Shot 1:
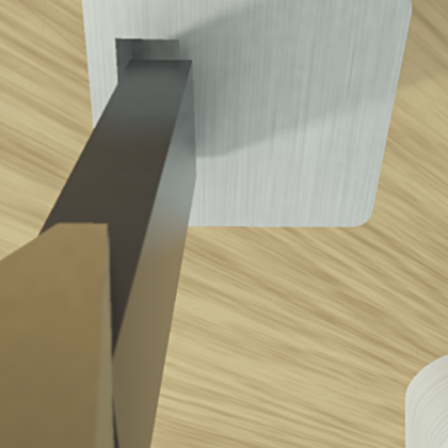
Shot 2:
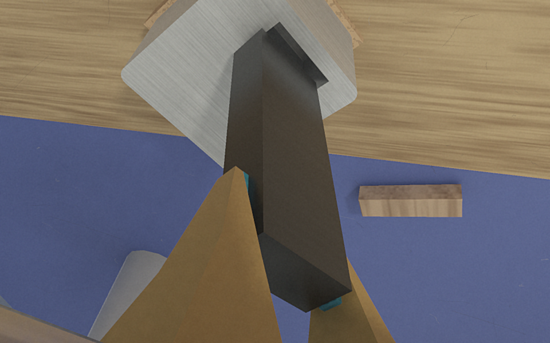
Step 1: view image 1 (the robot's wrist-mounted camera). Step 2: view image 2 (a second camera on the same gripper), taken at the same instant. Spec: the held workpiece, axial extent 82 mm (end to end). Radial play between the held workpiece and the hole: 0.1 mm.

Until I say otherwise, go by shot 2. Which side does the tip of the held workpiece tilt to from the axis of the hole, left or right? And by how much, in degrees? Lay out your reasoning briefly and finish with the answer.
Tip at (276, 68)
50 mm back along its center line: (281, 168)
If it were straight, that would be at (259, 166)
The difference has a component of 21.8 px right
At about 3.97 px/mm, that's 21.8 / 3.97 = 5.5 mm
Its back end leans asin(5.5 / 50) = 6° that way, so its tip points left
Answer: 6° left
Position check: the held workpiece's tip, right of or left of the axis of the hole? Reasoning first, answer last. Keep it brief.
Tip at (276, 68), hole at (290, 63)
Gap along the axis ≈ 3.9 mm
Pushed straight in, it lands at (277, 62)
Its miss has a component of 13.5 px left
Scale that way ≈ 2.93 px/mm
Offset = 13.5 / 2.93 = 4.6 mm
Answer: left
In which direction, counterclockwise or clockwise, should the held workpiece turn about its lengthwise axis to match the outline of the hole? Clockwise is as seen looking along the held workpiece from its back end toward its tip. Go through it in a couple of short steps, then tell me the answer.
Across its tip, its midline runs from (262, 79) to (290, 56)
Matched to the hole, that would run from (261, 78) to (290, 56)
So it's rolled about 2° counterclockwise
Answer: clockwise
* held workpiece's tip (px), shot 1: (164, 120)
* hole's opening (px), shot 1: (149, 98)
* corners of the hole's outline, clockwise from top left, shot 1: (114, 37), (179, 39), (179, 153), (122, 152)
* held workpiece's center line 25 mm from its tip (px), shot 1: (146, 180)
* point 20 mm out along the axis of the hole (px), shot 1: (141, 148)
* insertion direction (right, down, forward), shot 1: [-0.06, -0.54, 0.84]
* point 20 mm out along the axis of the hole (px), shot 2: (286, 94)
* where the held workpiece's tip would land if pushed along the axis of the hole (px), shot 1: (165, 111)
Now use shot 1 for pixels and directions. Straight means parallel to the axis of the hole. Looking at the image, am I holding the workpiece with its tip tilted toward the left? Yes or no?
No
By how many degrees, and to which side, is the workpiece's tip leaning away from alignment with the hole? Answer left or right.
5 degrees, right
